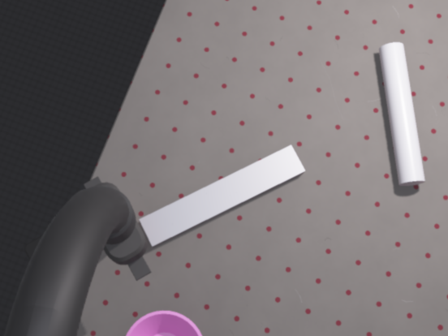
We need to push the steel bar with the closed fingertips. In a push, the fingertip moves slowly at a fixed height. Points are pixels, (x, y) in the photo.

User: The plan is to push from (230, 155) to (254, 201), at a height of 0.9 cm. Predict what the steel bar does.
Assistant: It slides, and turns clockwise by about 25° (seen from above).
